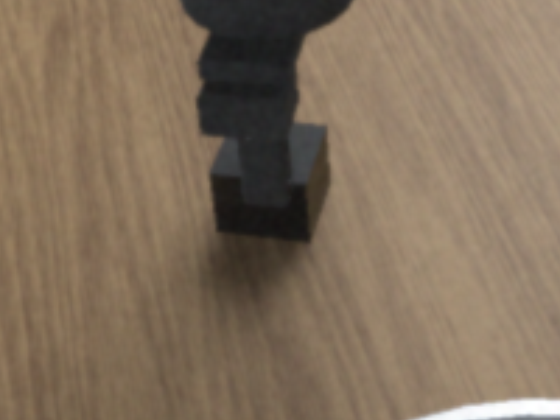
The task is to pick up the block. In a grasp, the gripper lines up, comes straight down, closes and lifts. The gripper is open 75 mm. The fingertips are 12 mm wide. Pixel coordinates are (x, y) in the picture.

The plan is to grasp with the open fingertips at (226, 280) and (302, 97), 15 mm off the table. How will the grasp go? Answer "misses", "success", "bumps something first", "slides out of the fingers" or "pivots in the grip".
success
